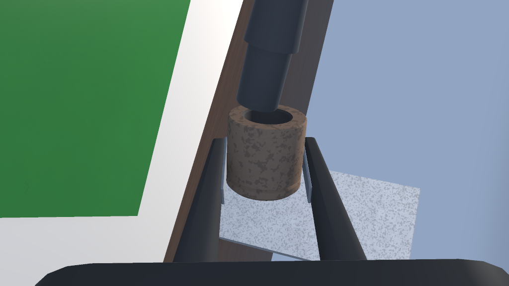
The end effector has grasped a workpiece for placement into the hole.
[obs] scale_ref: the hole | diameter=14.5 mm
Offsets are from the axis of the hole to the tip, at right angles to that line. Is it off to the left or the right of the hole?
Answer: left
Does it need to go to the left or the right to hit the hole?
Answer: right
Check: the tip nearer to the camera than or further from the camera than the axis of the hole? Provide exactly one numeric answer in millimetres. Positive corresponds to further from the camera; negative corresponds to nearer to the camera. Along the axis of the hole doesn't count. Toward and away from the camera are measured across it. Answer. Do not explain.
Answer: -1
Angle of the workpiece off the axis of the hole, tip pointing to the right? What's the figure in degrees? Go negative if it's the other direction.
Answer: -10
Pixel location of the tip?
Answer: [256, 103]
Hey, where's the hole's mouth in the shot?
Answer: [267, 115]
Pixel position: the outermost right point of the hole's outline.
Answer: [291, 116]
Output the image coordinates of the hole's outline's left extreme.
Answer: [244, 113]
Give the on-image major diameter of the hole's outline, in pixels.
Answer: 47 px
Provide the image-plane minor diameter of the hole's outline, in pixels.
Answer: 16 px
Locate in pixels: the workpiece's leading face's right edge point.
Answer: [276, 108]
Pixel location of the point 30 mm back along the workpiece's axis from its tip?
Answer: [281, 2]
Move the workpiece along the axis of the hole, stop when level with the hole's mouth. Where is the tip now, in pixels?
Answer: [256, 115]
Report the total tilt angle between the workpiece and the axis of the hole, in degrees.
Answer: 10°
